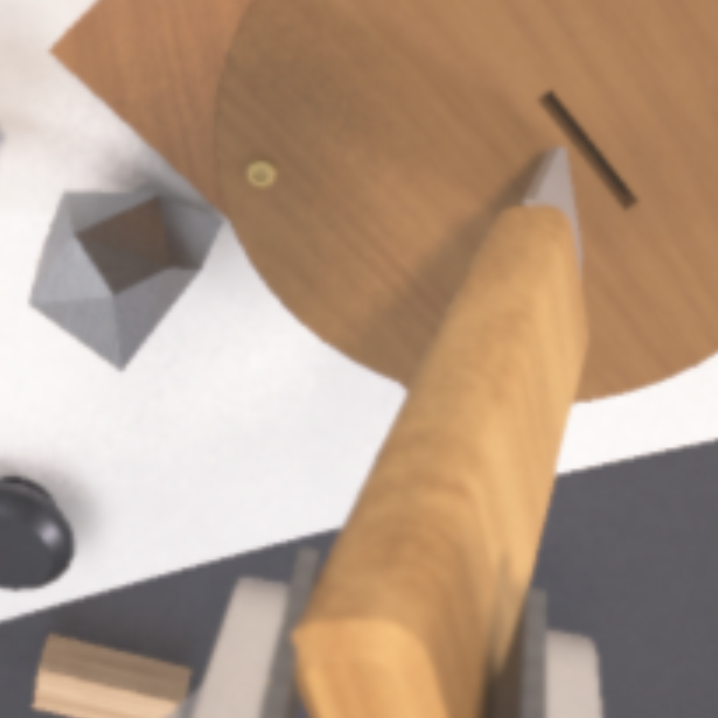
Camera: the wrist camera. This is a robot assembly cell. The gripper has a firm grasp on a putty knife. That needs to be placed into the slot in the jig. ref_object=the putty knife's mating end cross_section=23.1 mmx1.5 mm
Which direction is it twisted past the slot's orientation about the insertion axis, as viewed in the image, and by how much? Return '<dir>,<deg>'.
clockwise,26.1
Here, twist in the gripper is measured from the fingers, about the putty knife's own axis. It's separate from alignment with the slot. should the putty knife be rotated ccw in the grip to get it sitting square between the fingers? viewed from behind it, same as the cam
no
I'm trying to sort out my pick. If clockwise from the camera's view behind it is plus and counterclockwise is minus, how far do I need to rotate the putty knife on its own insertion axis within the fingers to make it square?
22.7°
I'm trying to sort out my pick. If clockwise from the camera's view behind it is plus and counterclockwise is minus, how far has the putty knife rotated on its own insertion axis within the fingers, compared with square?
-22.7°
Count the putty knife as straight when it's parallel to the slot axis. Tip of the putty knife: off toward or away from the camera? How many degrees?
Away, 9.9°
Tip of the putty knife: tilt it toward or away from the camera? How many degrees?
Toward, 9.9°
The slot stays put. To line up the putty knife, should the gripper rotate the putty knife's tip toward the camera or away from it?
Rotate the tip 9.9° toward the camera.
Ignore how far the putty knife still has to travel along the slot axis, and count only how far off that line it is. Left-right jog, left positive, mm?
-3.5 mm
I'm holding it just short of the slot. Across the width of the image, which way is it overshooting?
To the left.
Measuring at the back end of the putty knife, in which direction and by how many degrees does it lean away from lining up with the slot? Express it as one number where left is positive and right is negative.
+8.0°
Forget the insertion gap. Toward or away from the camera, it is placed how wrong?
Too far away from the camera
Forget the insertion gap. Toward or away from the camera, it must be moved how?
Toward the camera
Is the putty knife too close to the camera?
No.
